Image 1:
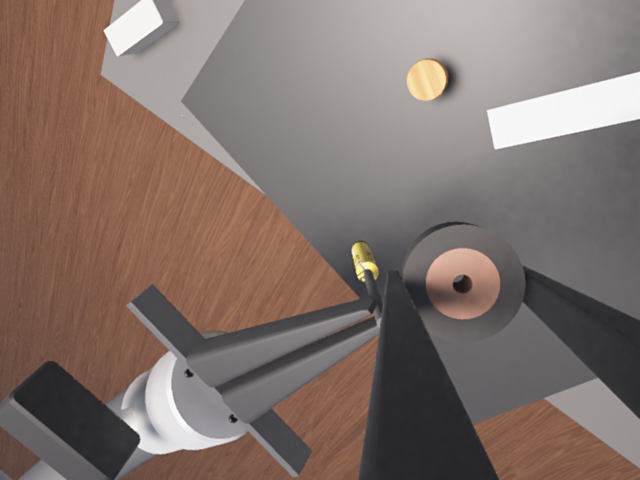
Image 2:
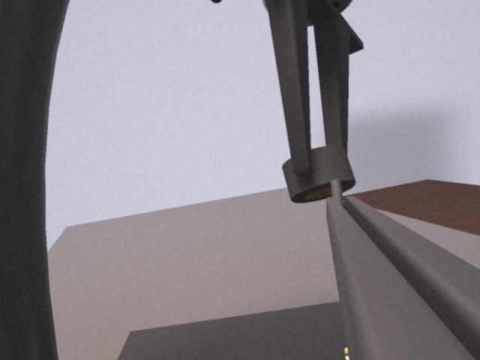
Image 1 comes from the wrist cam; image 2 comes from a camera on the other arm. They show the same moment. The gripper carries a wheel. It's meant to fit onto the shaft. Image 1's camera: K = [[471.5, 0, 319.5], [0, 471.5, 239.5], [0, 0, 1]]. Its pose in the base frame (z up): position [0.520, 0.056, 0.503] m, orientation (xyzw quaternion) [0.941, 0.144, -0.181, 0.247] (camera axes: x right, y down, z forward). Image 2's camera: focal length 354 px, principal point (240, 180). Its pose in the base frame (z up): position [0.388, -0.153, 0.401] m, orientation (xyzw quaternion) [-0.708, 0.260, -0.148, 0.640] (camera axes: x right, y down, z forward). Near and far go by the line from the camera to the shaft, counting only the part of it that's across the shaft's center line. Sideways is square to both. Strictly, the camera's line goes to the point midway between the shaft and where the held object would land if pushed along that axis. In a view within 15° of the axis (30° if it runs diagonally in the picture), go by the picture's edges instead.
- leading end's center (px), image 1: (454, 273)
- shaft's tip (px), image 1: (383, 323)
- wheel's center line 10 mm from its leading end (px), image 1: (458, 278)
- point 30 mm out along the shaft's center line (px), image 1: (395, 362)
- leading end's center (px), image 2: (323, 193)
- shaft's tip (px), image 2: (335, 181)
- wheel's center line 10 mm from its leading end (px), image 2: (317, 175)
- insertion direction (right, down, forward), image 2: [0.04, 0.94, -0.34]
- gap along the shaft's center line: 3.5 mm
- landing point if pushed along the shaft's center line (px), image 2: (324, 199)
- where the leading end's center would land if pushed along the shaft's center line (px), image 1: (452, 270)

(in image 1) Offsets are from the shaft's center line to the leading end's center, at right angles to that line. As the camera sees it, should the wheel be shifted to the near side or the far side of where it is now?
the far side

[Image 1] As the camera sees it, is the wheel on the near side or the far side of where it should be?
the near side

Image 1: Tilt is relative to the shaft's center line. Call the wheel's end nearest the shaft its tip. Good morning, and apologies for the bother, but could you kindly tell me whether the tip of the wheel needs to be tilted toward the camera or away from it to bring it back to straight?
Toward

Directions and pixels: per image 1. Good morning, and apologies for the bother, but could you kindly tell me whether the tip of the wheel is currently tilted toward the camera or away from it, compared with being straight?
Away

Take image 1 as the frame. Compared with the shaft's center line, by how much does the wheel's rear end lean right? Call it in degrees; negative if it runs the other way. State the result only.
-4.2
